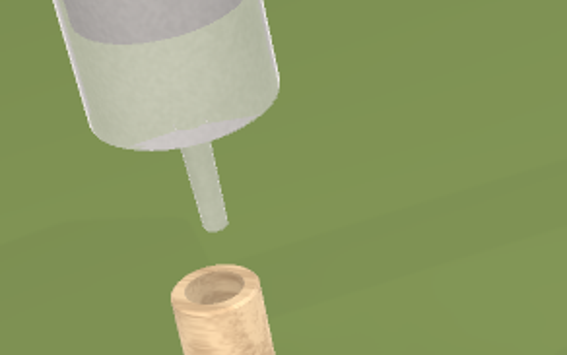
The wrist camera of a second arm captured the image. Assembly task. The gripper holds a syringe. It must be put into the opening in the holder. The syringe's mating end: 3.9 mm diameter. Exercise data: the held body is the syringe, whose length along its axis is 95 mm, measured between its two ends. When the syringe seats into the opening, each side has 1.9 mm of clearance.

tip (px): x=215, y=224
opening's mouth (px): x=214, y=287
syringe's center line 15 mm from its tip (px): x=189, y=121
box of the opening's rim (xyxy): [184, 270, 244, 304]
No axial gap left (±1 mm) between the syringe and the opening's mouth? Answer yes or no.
no
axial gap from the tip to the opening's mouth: 6.9 mm
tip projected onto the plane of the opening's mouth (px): x=226, y=270
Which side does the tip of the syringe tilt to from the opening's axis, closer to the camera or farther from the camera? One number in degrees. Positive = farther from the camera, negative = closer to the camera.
1
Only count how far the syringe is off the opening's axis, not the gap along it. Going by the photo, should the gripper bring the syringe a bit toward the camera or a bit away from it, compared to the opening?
A bit toward the camera, 3.4 mm.
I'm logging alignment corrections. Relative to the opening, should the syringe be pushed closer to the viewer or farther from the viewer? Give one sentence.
It should be pushed closer to the viewer.
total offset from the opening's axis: 3.9 mm
